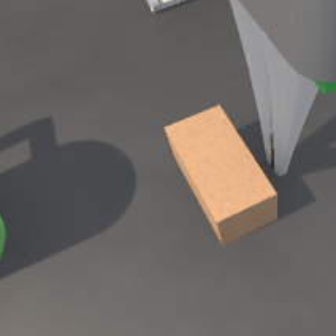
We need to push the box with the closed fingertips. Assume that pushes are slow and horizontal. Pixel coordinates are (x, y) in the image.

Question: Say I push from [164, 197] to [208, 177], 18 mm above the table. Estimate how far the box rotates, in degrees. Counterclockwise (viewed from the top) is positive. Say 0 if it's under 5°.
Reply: 0
